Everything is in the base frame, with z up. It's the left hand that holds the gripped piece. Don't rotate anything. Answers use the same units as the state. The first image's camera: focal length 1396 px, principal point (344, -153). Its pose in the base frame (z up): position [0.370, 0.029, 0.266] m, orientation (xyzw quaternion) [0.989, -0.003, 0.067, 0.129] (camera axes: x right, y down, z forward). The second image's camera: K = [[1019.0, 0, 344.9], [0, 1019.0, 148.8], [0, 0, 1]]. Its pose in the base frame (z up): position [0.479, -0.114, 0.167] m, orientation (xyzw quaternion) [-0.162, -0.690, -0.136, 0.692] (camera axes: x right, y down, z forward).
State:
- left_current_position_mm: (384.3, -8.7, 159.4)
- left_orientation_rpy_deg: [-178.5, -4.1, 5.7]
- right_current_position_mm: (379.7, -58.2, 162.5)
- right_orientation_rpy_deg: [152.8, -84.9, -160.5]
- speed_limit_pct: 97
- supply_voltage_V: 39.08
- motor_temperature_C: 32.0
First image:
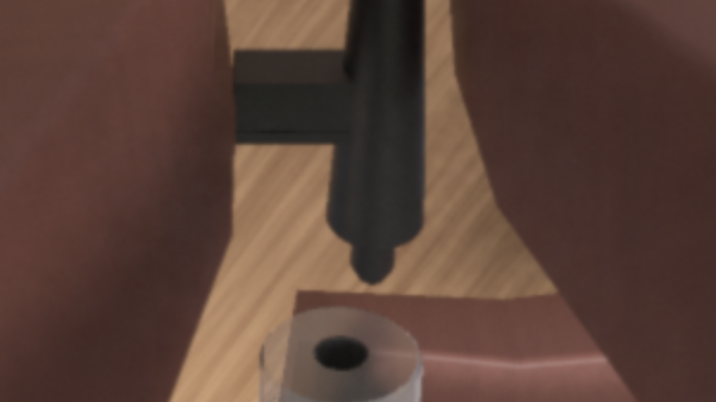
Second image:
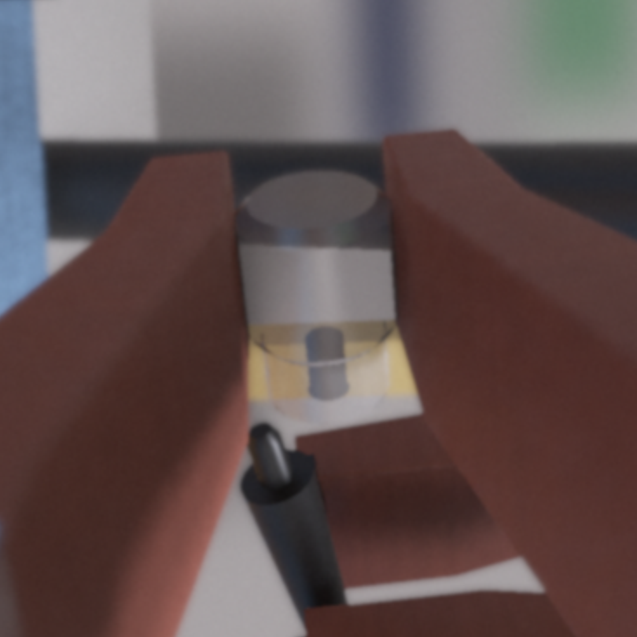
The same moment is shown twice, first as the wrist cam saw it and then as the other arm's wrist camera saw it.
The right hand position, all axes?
(379.7, -58.2, 162.5)
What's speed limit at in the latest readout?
97%
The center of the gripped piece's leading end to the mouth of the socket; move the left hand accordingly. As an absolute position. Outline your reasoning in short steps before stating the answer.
Now at (384.3, -8.7, 159.4)
Move by (-3.8, -2.5, 7.7)
x: 384.3 - 3.8 = 380.5
y: -8.7 - 2.5 = -11.2
z: 159.4 + 7.7 = 167.1
Final answer: (380.5, -11.2, 167.1)
